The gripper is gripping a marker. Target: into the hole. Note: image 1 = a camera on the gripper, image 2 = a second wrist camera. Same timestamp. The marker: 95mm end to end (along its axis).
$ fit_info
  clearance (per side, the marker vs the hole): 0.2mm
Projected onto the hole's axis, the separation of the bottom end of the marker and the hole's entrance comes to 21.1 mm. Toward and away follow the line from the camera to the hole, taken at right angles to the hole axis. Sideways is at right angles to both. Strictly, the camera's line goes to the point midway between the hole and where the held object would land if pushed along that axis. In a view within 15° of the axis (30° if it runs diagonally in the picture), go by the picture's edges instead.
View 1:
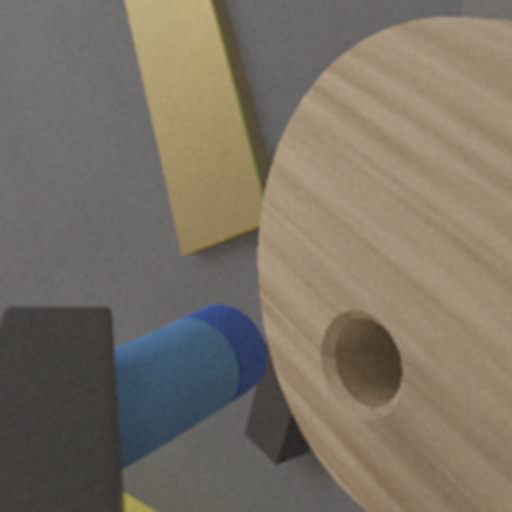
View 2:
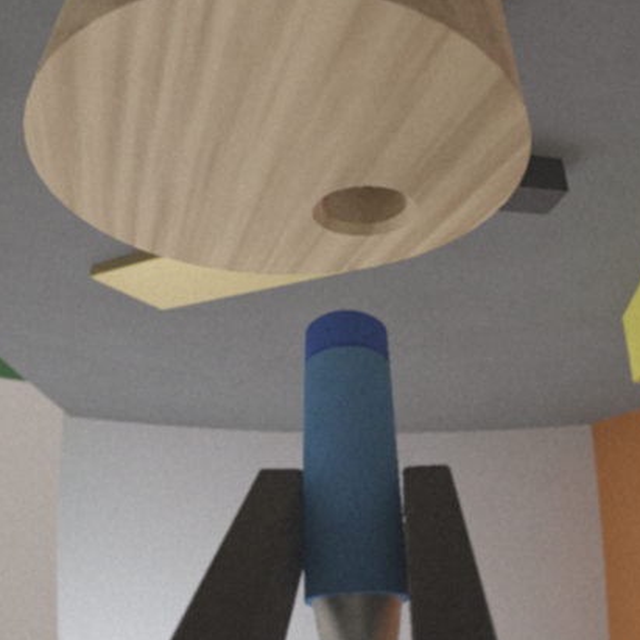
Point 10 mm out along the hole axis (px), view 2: (366, 258)
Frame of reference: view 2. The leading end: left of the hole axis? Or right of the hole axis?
Left
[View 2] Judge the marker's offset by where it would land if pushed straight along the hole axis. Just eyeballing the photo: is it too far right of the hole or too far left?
It's too far left.
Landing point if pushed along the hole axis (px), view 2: (344, 239)
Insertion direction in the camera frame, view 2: [-0.05, -0.90, 0.44]
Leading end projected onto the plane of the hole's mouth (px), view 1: (317, 323)
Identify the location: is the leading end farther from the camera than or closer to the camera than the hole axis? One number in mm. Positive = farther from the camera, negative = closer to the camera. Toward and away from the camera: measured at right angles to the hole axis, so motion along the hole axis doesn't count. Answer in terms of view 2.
12.4
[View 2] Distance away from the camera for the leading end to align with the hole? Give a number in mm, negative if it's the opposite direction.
-12.4
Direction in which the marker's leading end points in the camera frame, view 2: [-0.07, -0.69, 0.72]
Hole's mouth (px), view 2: (364, 212)
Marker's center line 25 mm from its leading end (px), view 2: (349, 441)
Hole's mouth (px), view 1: (360, 365)
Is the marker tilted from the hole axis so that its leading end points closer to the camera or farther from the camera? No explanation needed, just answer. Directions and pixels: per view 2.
Farther
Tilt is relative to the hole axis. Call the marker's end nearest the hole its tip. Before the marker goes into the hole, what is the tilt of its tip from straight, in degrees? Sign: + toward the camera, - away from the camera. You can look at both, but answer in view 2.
-19.9°
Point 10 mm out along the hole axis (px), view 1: (320, 380)
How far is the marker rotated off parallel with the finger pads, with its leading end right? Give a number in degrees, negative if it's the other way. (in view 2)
-2.2
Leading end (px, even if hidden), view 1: (229, 347)
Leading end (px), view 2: (346, 332)
